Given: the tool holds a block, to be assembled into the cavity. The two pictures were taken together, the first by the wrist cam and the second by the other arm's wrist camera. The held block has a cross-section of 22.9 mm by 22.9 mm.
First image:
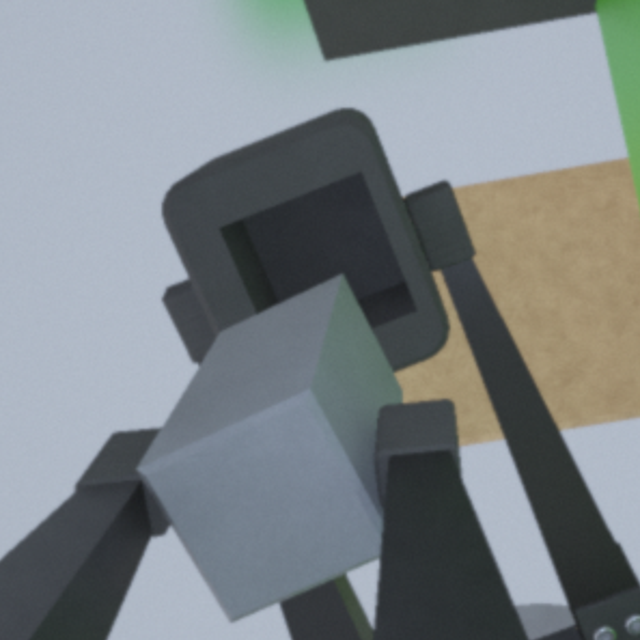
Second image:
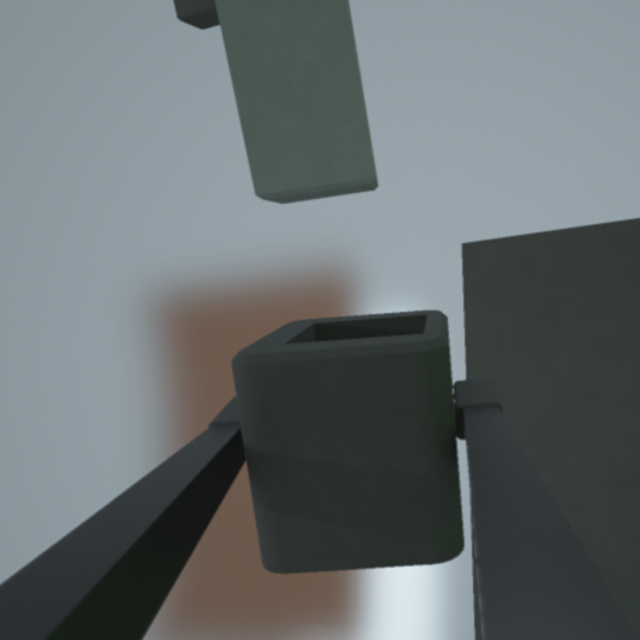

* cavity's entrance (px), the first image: x=319, y=270
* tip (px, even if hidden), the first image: x=313, y=360
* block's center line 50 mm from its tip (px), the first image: x=276, y=485
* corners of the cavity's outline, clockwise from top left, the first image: x=218, y=228, x=361, y=171, x=417, y=310, x=279, y=365
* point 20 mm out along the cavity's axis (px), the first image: x=315, y=291
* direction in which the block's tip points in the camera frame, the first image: [-0.01, -0.28, 0.96]
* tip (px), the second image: x=323, y=194
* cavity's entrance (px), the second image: x=362, y=327
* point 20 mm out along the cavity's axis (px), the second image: x=353, y=240
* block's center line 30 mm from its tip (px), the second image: x=295, y=38
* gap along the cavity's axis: 30 mm
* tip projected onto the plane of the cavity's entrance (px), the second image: x=339, y=335
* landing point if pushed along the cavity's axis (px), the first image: x=319, y=319

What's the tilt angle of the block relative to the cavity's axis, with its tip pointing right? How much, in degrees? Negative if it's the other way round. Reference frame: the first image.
+3

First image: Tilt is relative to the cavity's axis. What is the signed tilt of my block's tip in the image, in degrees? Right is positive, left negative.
3°

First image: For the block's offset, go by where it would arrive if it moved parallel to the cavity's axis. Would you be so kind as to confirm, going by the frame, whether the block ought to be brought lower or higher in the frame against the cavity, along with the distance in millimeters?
Higher, 10 mm

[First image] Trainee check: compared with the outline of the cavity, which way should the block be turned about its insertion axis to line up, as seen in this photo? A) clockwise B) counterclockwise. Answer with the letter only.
A

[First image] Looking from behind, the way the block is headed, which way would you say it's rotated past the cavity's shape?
Counterclockwise.

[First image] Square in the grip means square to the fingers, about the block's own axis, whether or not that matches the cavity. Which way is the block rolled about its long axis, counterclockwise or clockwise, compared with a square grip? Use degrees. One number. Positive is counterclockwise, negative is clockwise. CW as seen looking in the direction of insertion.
+20

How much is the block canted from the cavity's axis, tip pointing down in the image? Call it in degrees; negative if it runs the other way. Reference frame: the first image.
-3

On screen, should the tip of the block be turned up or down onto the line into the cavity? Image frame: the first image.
down
